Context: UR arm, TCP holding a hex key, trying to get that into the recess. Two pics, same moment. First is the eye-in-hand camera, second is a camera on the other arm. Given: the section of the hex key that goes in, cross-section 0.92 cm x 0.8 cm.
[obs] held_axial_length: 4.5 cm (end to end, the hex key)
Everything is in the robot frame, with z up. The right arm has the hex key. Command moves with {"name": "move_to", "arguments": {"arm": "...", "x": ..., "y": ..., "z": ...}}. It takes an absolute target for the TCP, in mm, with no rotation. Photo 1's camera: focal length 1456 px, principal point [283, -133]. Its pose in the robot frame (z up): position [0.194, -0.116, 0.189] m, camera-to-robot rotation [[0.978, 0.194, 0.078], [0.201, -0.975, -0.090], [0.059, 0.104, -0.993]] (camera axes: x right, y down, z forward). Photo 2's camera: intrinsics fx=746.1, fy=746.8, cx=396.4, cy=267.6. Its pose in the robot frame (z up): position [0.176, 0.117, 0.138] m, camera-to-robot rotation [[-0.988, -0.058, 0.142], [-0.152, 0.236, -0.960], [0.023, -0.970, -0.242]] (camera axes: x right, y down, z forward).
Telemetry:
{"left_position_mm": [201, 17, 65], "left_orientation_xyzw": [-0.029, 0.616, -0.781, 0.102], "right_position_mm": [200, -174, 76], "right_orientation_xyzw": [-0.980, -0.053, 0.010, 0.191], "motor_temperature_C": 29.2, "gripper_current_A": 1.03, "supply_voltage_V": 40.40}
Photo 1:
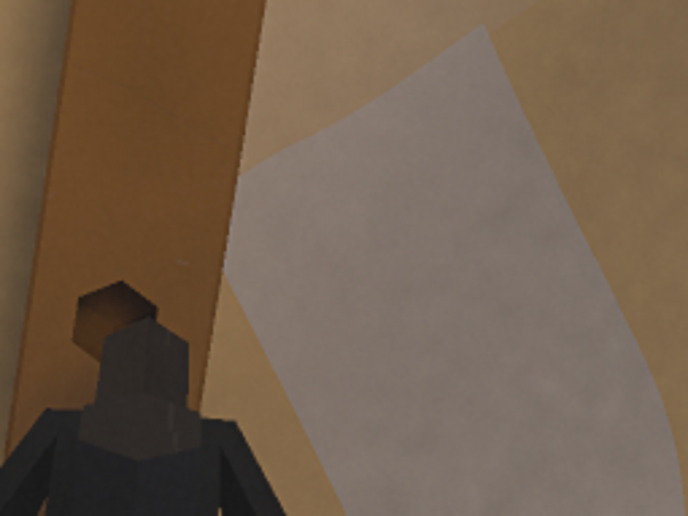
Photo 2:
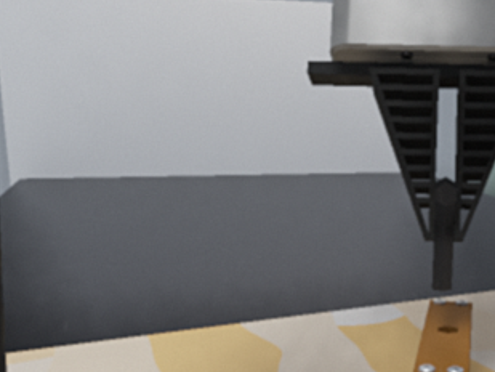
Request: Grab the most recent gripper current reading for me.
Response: 1.03 A
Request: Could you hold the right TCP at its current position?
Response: {"name": "move_to", "arguments": {"arm": "right", "x": 200, "y": -174, "z": 76}}
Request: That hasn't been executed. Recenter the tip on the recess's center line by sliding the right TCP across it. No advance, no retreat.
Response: {"name": "move_to", "arguments": {"arm": "right", "x": 197, "y": -179, "z": 76}}
